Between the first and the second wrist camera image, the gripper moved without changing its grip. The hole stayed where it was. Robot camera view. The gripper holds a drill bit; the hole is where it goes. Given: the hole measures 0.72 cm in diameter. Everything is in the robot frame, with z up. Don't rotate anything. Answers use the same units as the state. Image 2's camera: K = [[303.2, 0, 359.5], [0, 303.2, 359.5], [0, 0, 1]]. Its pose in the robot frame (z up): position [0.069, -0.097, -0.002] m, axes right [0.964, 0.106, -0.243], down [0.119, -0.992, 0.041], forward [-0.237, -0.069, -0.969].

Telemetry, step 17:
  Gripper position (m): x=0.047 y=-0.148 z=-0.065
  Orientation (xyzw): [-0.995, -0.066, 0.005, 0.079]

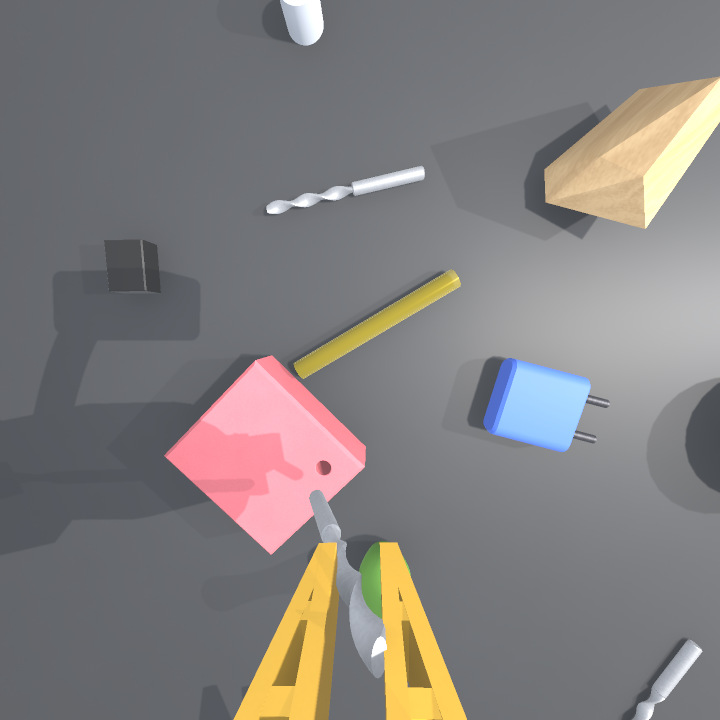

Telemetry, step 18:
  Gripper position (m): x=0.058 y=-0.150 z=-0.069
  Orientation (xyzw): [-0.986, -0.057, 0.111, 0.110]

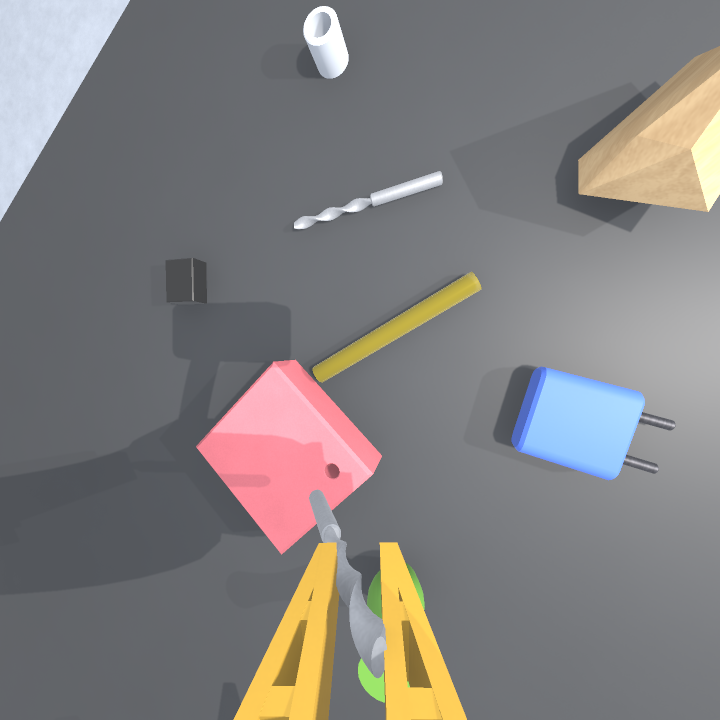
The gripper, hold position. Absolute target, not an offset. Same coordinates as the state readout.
x=0.058 y=-0.150 z=-0.069
